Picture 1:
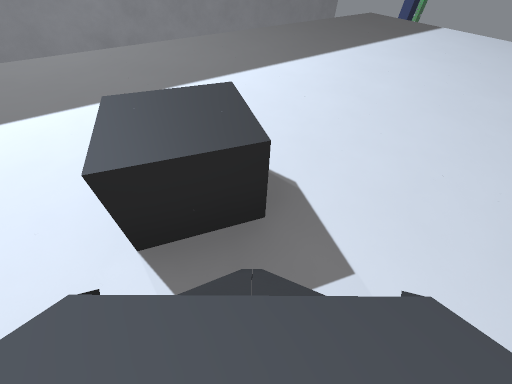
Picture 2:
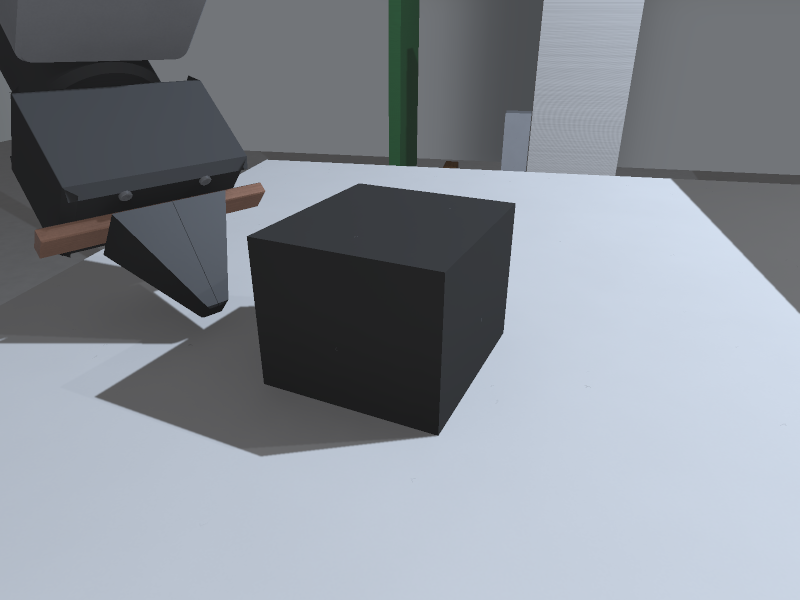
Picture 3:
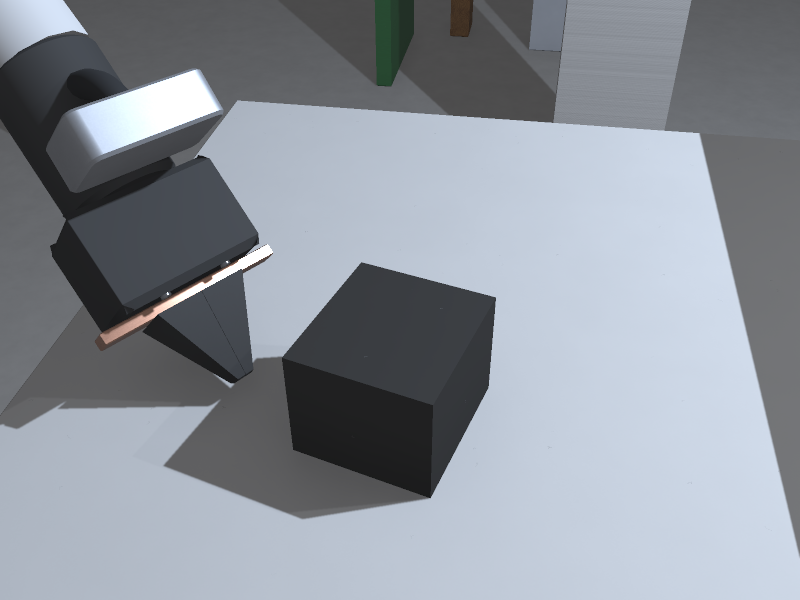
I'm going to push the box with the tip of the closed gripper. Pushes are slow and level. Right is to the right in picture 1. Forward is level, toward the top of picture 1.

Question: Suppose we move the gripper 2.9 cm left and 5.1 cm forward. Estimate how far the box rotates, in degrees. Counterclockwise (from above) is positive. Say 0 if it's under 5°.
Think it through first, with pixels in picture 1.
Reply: The push goes from (251, 278) to (205, 196).
In picture 1, it goes mostly up.
The center of mass is at (187, 160). Projected to the push's height, it's at (193, 180).
The push's line passes through the center of mass.
Pushing up, through the center of mass, slides it with almost no turn.
Answer: 0
